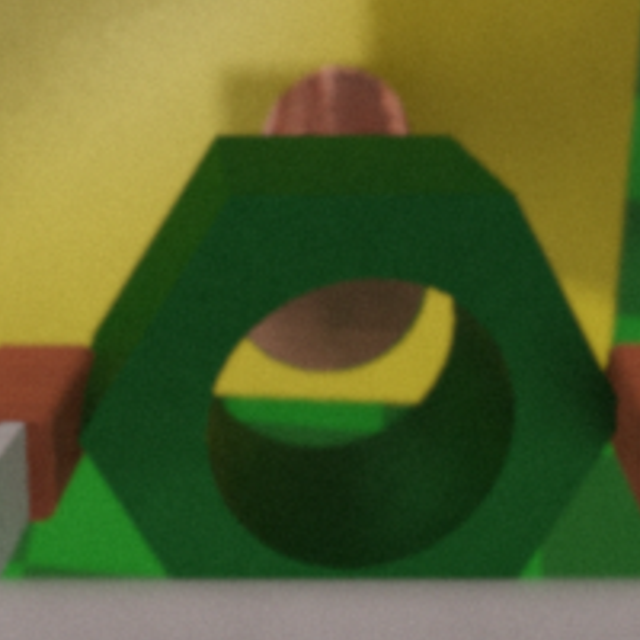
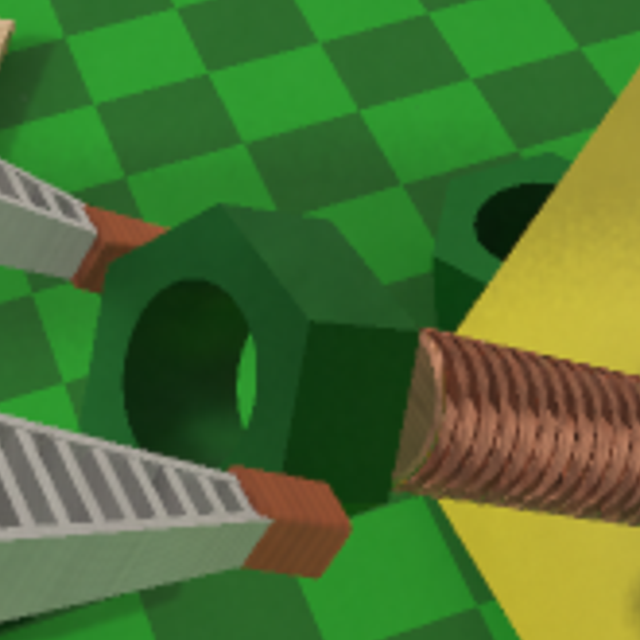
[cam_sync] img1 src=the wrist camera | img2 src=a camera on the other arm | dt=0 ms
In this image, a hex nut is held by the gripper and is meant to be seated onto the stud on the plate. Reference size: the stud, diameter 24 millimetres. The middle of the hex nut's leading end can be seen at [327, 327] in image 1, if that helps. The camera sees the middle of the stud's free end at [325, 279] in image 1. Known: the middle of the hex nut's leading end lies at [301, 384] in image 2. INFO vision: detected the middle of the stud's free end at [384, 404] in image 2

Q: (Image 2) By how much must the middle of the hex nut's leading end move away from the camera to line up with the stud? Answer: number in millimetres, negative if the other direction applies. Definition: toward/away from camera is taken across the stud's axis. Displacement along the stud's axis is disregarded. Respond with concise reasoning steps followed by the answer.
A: Image 2: leading end at [301, 384], stud at [384, 404]
Image 1: leading end at [327, 327], stud at [325, 279]
Let g be the gap along the axis, d the offset away from image 2's camera, and s the offset downward in image 2
s ≈ -0.6 mm
In image 2 it looks 11.3 mm out along the axis: 0.78 g + 0.63 d = 11.3
In image 1 it looks 0.6 mm across the axis (right is positive): -0.79 d + 0.62 s = 0.6
Solving: g = 15.5 mm, d = -1.2 mm
=> 1.2

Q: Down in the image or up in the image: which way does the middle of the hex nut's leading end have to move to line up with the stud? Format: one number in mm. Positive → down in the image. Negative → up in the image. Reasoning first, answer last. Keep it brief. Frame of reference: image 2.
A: Leading end at [301, 384], stud at [384, 404]
Gap along the axis ≈ 15.5 mm
Pushed straight on, it lands at [390, 401]
Its miss has a component of 4.3 px up in the image
Scale that way ≈ 7.23 px/mm
Offset = 4.3 / 7.23 = 0.6 mm
=> 0.6

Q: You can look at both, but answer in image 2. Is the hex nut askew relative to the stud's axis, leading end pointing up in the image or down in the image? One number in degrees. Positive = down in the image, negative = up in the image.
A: -5

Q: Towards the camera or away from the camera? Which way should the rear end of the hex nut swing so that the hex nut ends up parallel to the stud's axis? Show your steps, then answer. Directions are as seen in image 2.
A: If it were straight, the hex nut would be seen about 53° from end-on
It's seen about 45° from end-on
Its rear end leans 53 - 45 = 8° towards the camera, so its leading end points away from the camera
=> away
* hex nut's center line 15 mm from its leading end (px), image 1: [353, 397]
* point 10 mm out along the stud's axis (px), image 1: [322, 315]
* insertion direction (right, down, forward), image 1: [0.00, -0.21, 0.98]
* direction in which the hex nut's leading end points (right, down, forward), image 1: [-0.18, -0.20, 0.96]
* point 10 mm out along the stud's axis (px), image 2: [328, 394]
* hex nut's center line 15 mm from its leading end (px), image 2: [219, 379]
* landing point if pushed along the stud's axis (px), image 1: [331, 269]
